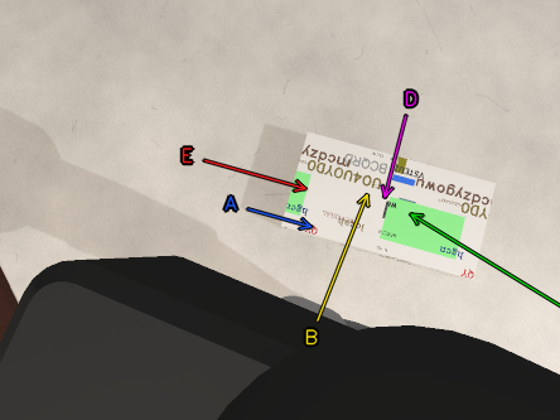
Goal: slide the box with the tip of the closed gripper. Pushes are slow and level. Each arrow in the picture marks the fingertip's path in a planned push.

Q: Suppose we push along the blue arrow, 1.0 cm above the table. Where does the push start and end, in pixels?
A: From (248, 209) to (310, 226)

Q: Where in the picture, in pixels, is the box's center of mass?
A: (382, 207)

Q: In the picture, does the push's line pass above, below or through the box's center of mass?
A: Below it

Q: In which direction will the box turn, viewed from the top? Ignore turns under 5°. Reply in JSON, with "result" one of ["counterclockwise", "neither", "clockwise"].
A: {"result": "counterclockwise"}
